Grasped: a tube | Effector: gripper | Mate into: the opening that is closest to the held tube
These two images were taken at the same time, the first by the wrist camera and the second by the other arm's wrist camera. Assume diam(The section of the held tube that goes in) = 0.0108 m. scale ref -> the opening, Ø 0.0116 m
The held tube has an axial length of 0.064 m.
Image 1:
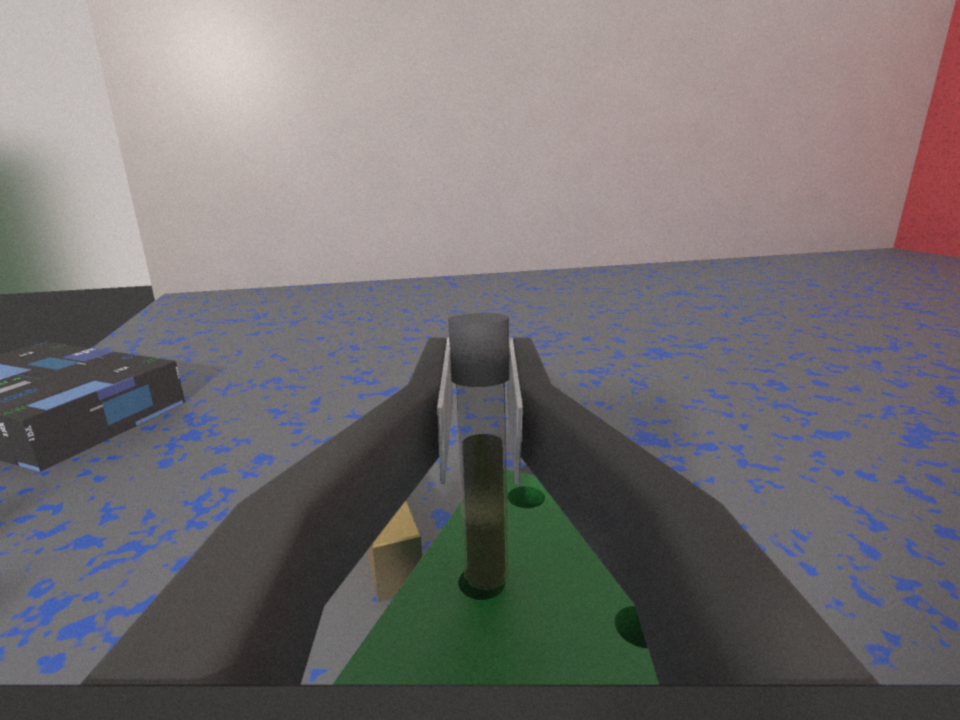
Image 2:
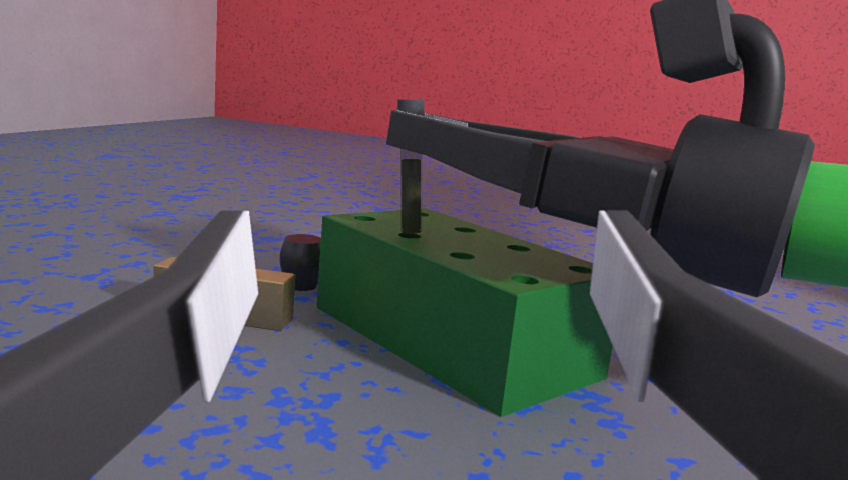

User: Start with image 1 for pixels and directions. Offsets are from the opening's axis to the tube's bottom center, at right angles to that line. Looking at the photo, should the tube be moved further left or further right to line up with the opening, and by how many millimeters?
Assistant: Further left, 1.2 mm
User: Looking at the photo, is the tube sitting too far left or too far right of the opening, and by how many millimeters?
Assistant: Too far right, 1.2 mm
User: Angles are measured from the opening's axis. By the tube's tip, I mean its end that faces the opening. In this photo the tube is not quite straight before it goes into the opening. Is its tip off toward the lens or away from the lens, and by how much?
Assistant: Toward the lens, 5.9°
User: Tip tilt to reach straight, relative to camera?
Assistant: 5.9° away from the camera.
